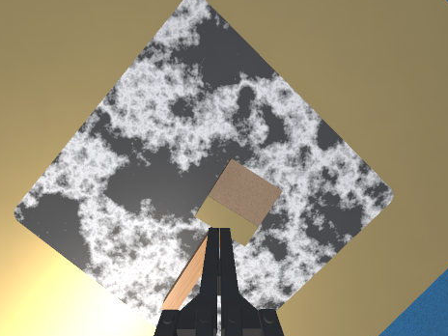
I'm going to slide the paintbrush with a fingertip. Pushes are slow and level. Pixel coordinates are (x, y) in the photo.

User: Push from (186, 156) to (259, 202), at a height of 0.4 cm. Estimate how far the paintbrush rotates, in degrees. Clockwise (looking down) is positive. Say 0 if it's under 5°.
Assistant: 31

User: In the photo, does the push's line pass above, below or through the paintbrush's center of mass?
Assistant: Above it

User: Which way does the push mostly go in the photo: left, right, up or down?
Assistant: right
